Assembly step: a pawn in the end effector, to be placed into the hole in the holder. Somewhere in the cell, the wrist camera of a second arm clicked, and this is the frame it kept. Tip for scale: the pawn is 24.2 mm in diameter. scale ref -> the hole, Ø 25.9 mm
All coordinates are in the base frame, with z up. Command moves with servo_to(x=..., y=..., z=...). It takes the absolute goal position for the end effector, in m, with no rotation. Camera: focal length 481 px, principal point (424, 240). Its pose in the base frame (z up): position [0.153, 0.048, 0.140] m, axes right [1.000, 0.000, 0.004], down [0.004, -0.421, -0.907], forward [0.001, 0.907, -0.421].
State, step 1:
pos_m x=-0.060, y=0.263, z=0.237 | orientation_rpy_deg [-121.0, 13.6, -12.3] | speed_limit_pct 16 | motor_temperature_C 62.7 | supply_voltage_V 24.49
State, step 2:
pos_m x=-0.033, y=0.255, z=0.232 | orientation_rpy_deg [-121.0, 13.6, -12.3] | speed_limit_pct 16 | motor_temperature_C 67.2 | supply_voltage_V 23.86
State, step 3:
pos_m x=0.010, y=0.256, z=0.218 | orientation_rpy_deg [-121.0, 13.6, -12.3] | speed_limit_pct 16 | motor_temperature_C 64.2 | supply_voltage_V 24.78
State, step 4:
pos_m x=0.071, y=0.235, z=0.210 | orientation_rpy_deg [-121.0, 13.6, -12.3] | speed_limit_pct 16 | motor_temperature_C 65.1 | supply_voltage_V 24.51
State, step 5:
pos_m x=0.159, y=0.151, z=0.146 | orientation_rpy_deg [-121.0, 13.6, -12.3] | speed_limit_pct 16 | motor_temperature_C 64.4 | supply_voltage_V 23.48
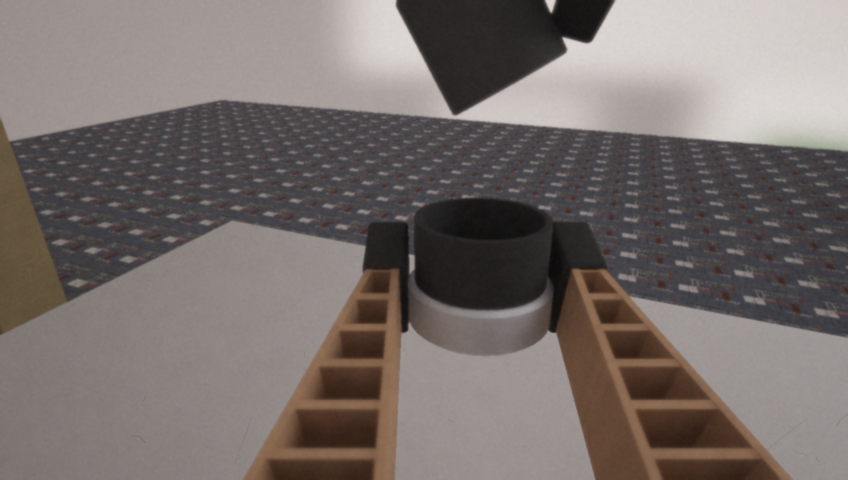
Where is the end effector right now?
x=0.159, y=0.151, z=0.146
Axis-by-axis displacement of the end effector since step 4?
x=0.088, y=-0.084, z=-0.064
